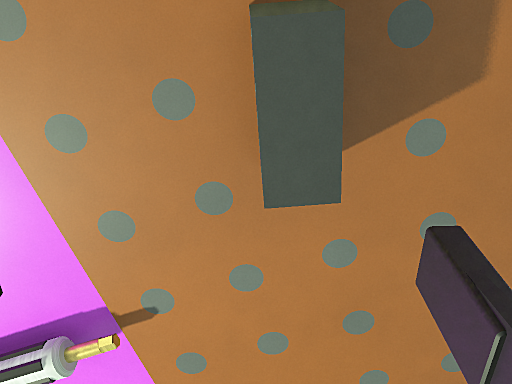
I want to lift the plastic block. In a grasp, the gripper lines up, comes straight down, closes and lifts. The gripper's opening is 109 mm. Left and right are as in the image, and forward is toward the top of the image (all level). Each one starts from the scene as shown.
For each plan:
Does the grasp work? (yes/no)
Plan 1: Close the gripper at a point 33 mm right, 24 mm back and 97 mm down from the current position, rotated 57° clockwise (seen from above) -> no
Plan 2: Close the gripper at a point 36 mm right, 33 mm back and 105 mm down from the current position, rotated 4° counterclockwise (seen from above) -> yes
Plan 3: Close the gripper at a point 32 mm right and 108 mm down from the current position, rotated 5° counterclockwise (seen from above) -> yes
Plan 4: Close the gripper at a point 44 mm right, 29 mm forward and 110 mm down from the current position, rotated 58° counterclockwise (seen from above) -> no
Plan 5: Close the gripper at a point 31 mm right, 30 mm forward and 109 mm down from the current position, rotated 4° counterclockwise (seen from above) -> yes
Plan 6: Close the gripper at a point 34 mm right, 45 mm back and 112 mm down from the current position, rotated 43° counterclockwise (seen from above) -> no
